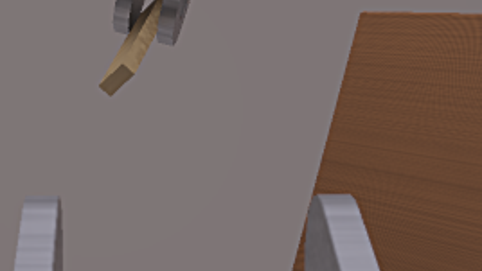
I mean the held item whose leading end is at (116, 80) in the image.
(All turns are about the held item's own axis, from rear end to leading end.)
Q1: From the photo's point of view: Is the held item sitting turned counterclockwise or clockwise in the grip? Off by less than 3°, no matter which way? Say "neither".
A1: clockwise
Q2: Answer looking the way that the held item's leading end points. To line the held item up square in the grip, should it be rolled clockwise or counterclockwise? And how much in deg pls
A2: clockwise, 31.7°
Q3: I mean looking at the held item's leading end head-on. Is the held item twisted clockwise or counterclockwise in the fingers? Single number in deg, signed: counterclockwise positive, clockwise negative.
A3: -31.7
